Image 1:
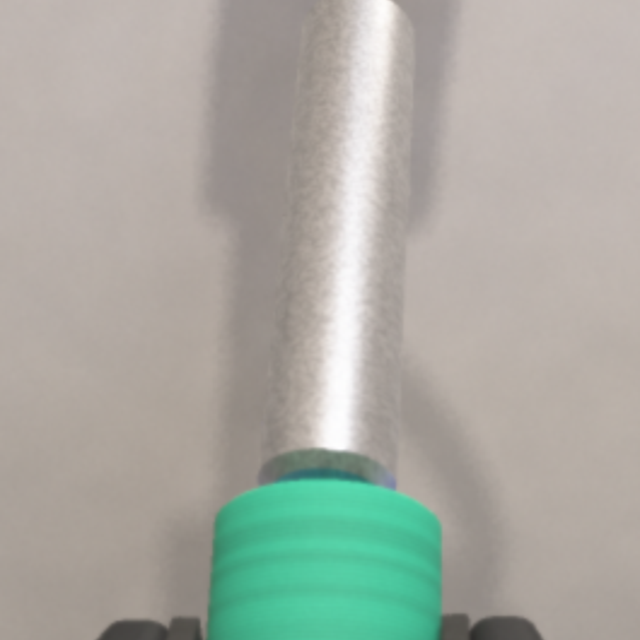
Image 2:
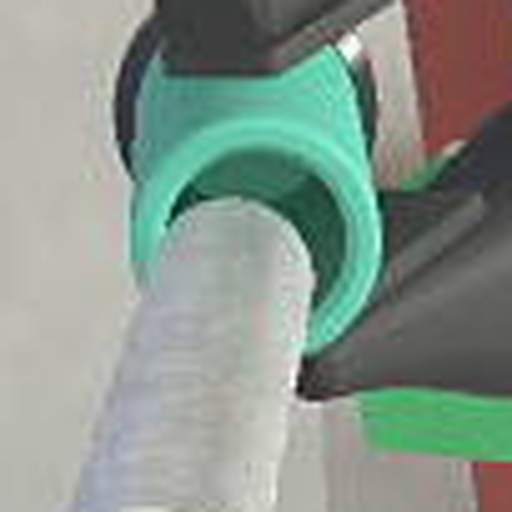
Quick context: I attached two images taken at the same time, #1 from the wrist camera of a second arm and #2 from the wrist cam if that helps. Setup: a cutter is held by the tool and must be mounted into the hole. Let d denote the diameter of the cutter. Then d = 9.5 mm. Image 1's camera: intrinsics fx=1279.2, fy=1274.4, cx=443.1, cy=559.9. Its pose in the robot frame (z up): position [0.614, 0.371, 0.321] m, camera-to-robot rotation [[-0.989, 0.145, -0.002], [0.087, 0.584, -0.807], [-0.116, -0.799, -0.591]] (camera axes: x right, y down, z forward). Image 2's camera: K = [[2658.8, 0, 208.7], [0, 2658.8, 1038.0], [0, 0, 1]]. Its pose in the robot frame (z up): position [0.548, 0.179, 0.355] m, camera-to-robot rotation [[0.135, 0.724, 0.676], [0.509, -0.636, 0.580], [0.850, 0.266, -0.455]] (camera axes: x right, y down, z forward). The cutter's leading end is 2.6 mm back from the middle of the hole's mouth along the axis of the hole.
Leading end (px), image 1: x=326, y=496
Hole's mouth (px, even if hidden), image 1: x=329, y=524
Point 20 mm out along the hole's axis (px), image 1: x=339, y=266
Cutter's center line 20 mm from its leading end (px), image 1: x=342, y=264
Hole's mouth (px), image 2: x=255, y=247
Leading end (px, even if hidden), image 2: x=233, y=274
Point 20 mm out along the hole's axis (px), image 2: x=264, y=371
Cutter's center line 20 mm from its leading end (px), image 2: x=199, y=403
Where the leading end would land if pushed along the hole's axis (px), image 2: x=232, y=259
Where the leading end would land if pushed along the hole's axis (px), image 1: x=324, y=532

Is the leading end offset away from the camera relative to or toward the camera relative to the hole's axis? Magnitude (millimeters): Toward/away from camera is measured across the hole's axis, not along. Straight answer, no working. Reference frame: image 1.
1.5 mm away

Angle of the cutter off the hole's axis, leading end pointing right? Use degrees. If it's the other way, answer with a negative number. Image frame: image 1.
-2

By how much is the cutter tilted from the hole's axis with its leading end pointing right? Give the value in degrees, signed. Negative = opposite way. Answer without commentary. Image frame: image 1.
-2

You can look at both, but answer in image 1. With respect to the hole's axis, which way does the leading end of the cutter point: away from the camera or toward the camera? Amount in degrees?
6° toward

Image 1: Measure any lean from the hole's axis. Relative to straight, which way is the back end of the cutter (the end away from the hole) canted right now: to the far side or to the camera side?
Far side

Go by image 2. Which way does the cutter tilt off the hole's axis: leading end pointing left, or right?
Right

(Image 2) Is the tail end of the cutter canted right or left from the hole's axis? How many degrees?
6° left
